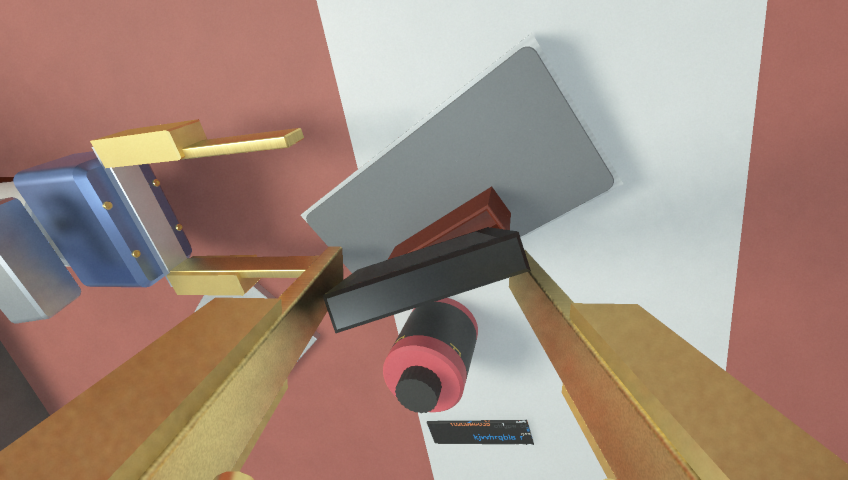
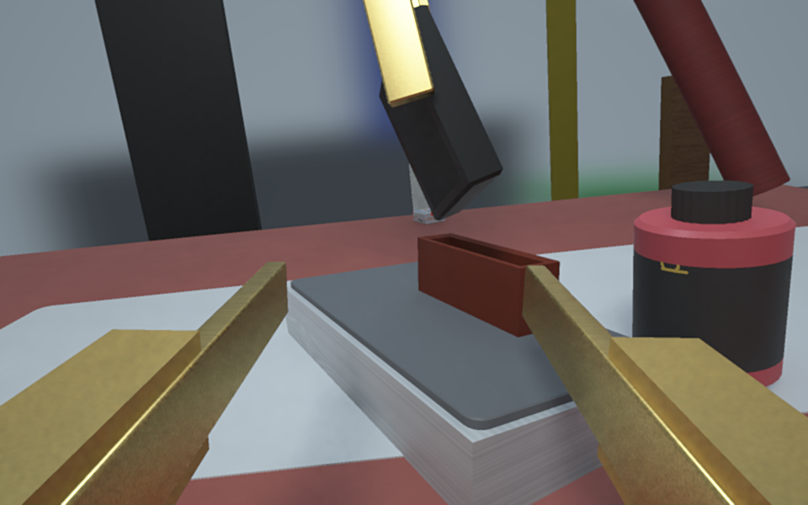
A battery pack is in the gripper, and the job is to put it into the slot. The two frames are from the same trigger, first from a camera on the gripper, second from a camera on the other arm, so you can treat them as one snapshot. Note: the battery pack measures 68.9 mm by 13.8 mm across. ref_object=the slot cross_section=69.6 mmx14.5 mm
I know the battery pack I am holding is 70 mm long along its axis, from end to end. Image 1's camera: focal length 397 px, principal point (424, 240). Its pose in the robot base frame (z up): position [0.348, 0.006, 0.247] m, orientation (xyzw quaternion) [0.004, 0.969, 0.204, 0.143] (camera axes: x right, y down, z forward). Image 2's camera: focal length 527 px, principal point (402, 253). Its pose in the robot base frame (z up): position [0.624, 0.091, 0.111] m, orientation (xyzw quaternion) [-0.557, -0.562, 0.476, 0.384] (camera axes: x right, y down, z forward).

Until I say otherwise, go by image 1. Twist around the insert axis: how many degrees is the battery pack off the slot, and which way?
17.3°, clockwise
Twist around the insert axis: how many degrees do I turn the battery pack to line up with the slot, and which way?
17.3°, counterclockwise
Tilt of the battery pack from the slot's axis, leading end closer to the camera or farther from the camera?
farther
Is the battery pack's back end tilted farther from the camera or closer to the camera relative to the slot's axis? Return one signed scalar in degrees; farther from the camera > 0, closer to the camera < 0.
-27.9
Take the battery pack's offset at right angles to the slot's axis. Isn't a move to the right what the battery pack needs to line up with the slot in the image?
Yes
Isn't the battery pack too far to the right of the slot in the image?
No
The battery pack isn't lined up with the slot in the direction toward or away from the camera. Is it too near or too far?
Too near
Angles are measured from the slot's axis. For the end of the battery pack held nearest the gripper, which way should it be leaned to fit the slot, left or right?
left
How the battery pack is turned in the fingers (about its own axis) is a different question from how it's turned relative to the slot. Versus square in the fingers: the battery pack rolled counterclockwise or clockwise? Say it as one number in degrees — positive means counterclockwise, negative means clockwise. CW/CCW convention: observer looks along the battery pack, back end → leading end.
+18.9
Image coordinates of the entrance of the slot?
(441, 252)
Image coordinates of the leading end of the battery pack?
(426, 261)
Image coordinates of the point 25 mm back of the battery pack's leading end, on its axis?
(426, 267)
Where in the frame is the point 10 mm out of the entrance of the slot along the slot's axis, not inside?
(438, 261)
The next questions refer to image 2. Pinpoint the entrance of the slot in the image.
(480, 247)
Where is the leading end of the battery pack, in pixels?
(465, 201)
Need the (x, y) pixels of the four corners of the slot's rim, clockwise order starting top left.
(425, 237), (449, 234), (549, 260), (520, 265)
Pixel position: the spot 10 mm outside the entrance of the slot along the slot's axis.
(480, 224)
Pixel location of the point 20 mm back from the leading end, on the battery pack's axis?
(445, 158)
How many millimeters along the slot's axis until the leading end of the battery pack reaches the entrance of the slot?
20.7 mm
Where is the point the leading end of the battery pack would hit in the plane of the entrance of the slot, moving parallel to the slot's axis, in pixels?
(465, 249)
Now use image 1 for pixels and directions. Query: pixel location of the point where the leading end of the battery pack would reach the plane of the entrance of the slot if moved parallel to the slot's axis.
(434, 241)
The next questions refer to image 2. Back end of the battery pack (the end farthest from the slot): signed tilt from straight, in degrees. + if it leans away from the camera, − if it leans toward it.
13.3°
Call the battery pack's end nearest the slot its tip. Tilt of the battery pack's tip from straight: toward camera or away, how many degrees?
Toward, 13.3°
